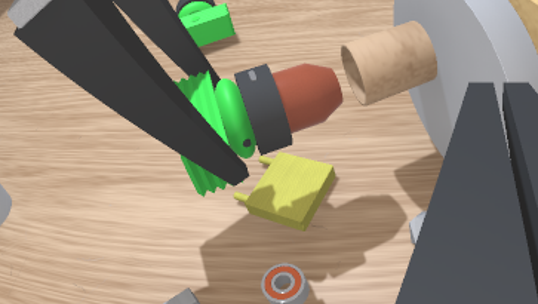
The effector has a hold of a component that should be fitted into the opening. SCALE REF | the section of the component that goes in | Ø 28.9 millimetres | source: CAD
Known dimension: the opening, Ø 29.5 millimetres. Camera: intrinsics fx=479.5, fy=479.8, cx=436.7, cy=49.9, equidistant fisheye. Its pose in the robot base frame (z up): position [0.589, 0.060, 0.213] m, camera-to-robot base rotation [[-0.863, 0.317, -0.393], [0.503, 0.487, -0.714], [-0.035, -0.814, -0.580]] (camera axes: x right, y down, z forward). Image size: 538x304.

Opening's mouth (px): (353, 75)
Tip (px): (335, 85)
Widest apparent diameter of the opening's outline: 61 px
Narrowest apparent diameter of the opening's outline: 13 px
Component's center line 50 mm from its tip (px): (234, 119)
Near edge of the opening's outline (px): (359, 73)
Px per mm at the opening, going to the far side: 0.5
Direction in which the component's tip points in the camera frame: [0.86, -0.28, 0.43]
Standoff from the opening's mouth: 10.6 mm
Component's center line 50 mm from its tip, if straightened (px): (235, 122)
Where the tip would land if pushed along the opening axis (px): (356, 78)
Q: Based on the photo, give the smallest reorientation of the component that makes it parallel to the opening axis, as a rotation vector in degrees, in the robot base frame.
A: [0, 3, -1]
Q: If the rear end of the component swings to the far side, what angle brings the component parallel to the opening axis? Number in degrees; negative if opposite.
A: +2.2
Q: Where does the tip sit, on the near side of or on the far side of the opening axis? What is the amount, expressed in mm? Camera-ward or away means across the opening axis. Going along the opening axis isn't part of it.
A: Can't tell exactly from this view: probably between 16.0 mm to the near side and 2.0 mm to the near side. I'd look again from closer, or from another side.
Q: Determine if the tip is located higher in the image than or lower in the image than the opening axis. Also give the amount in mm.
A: Lower, 1.7 mm
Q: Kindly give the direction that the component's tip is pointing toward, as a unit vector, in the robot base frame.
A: [-1.00, -0.01, -0.05]
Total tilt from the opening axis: 2.9°
